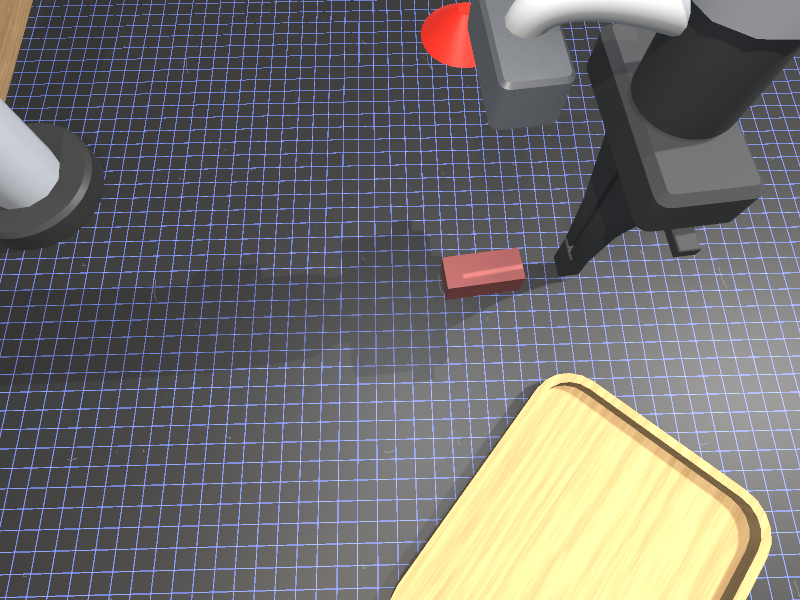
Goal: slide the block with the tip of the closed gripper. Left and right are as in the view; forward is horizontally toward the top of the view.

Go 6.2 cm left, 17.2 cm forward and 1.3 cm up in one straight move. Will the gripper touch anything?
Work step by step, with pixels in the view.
Path of the gripper's tip: (566, 265) to (461, 43)
Height above the table: 0.9 cm to 2.1 cm
Nothing is in the way.
Answer: No
